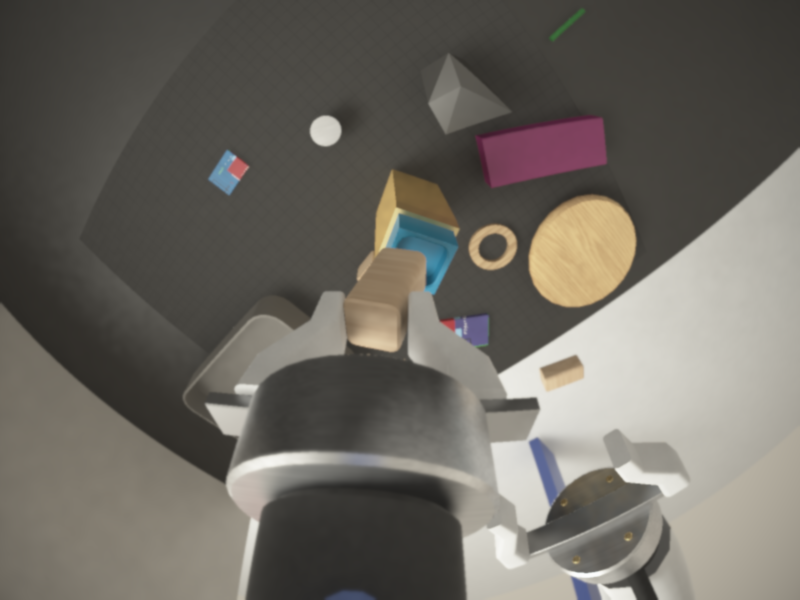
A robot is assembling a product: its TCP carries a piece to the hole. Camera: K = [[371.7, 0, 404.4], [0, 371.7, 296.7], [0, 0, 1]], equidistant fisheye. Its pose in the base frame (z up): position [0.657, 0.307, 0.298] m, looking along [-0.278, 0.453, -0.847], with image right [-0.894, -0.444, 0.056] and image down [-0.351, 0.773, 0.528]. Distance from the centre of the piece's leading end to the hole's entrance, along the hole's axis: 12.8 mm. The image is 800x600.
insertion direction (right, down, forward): [-0.03, -0.60, 0.80]

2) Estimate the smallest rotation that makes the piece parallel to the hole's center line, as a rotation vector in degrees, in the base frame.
[5, -16, 1]

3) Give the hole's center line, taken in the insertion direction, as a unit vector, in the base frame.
[0.01, -0.09, -1.00]

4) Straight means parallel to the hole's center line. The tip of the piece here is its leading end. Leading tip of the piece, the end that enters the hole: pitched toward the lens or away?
Away
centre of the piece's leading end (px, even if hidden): [402, 269]
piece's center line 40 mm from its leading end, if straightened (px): [404, 319]
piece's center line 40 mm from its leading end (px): [378, 314]

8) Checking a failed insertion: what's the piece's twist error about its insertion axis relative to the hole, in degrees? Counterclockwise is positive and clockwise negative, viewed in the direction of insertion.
20.0°

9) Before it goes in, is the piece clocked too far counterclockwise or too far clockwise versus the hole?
counterclockwise
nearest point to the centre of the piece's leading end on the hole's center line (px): [419, 276]
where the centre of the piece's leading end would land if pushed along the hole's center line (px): [402, 257]

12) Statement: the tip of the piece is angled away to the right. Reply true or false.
true

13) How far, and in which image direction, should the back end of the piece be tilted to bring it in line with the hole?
16.4° to the right
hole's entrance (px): [417, 263]

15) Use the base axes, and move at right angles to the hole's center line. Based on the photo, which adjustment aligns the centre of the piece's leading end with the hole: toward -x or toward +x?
-x

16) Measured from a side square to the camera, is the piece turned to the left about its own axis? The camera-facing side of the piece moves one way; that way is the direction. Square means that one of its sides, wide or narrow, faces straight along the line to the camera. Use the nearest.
yes

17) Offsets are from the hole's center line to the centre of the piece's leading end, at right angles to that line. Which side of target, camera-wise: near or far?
Near.

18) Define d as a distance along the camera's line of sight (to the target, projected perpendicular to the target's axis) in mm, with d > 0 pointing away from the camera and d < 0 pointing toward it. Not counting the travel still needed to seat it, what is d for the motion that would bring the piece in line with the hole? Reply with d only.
5
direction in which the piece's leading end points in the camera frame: [0.26, -0.54, 0.80]
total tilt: 16.9°
